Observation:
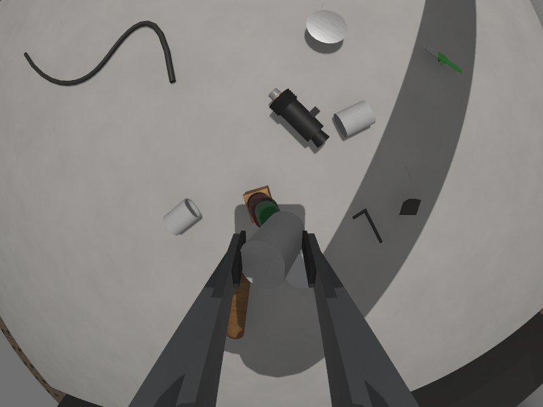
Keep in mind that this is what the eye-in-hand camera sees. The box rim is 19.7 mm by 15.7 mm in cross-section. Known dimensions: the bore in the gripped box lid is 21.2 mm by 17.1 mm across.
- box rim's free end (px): (271, 219)
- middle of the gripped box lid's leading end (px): (286, 232)
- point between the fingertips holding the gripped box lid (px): (273, 238)
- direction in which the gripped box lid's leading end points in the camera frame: [0.37, -0.34, 0.86]
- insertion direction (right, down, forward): [-0.18, -0.15, 0.97]
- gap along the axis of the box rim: 34.7 mm
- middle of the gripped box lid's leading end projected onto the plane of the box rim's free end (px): (273, 219)
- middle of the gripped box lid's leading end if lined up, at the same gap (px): (282, 233)
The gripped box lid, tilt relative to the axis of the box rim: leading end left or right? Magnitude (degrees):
32° right
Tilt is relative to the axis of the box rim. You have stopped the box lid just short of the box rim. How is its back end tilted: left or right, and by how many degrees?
Left, 32°
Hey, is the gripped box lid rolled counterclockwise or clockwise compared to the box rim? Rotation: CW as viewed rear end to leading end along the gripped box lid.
clockwise
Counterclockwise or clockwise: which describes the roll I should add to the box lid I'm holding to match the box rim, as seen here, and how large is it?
Counterclockwise, 18°.
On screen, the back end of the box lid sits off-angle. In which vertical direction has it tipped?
Down
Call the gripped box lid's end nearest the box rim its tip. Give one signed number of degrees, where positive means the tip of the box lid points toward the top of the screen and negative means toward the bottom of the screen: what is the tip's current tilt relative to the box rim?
12
